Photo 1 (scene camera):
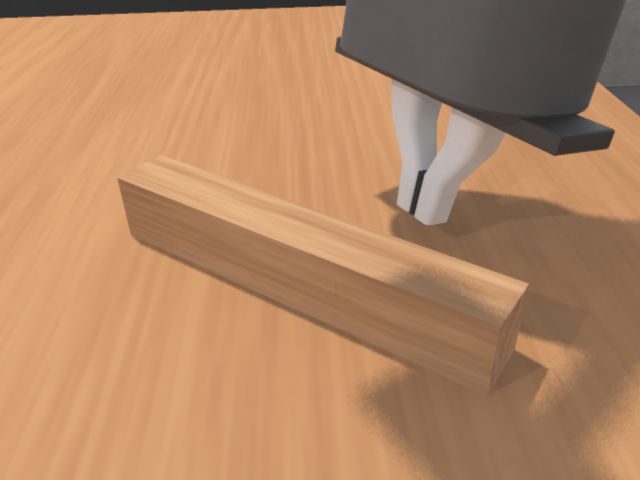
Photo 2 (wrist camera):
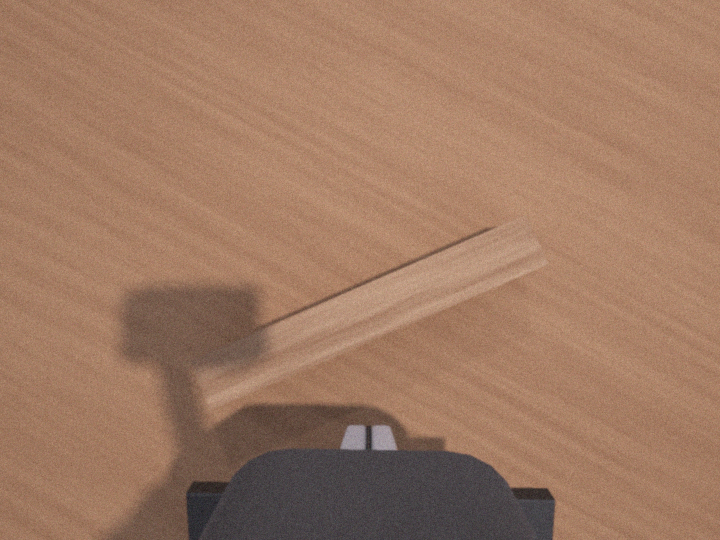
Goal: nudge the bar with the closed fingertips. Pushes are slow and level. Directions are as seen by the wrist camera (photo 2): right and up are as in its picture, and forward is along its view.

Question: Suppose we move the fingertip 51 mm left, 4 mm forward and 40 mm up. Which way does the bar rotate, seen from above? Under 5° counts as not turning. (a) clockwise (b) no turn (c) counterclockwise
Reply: a
